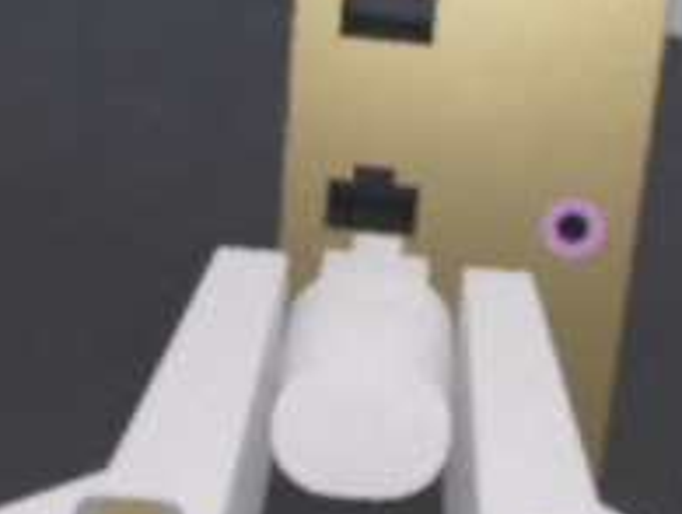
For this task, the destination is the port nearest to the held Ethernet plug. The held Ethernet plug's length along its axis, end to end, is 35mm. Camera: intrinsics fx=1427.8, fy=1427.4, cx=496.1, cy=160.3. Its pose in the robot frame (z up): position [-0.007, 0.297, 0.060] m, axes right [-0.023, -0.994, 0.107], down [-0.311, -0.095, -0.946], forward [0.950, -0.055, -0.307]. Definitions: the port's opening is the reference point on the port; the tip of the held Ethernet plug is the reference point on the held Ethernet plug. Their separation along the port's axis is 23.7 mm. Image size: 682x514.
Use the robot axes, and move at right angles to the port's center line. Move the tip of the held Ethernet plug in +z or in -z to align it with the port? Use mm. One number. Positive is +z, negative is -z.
0.1
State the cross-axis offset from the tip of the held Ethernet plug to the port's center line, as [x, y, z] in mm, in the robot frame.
[0.1, 2.3, 0.1]
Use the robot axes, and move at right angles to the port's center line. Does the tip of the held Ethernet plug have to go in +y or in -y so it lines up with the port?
+y
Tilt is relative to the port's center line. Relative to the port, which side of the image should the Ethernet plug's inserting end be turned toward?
Right
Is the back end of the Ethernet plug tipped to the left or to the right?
right
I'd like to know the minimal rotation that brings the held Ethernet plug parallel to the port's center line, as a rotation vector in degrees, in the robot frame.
[0, 0, -3]
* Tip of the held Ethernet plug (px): (374, 280)
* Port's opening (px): (371, 207)
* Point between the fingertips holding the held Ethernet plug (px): (367, 361)
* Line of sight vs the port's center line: 20°
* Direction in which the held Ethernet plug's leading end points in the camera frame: [-0.05, -0.32, 0.95]
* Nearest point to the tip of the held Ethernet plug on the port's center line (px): (354, 277)
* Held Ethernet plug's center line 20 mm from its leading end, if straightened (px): (358, 356)
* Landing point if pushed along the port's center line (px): (389, 210)
